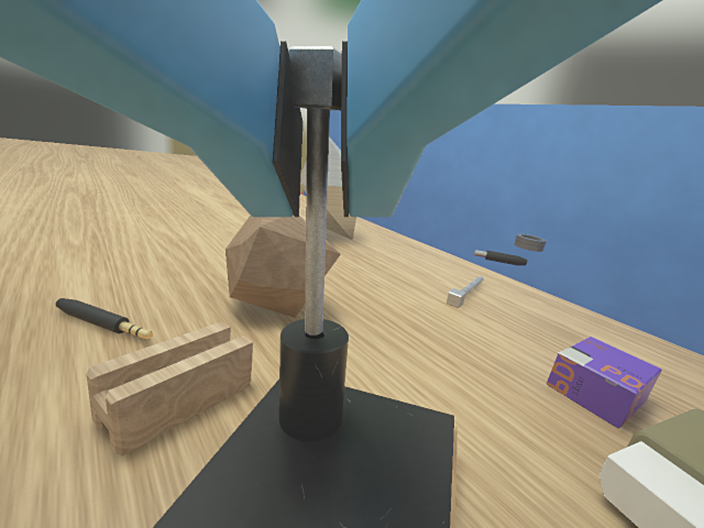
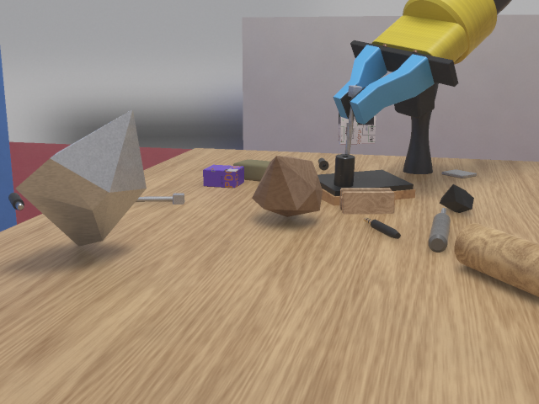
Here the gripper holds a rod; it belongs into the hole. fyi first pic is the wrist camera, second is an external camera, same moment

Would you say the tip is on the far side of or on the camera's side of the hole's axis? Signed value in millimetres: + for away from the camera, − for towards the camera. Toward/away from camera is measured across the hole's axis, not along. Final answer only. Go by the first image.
-2

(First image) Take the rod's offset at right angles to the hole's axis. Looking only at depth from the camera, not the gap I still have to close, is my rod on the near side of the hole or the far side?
It's on the near side.

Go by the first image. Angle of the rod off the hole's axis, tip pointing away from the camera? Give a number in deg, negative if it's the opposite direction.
4

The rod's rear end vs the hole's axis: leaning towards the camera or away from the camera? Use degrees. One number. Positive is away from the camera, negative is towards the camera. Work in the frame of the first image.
-4

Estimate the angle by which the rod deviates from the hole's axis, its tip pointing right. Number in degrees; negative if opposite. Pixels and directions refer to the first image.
1
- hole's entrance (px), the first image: (314, 333)
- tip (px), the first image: (313, 332)
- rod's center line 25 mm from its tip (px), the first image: (315, 230)
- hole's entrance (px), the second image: (345, 156)
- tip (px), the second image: (347, 154)
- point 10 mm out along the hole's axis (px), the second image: (346, 144)
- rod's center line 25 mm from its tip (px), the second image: (350, 125)
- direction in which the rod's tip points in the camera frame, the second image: [-0.09, 0.96, 0.27]
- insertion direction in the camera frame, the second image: [-0.03, 0.95, 0.30]
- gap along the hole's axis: 1 mm
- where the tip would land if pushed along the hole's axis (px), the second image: (347, 156)
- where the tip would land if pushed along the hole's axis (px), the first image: (313, 336)

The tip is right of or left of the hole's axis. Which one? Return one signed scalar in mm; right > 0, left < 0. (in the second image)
1
